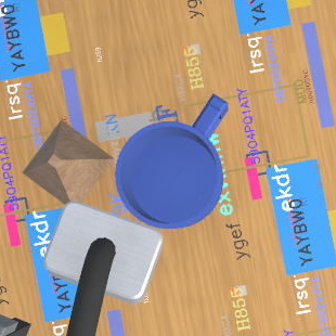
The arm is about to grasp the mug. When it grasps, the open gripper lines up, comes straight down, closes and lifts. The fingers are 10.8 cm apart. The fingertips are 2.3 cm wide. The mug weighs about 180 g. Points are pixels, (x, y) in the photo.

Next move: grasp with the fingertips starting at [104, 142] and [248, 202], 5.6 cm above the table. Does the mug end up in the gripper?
Yes
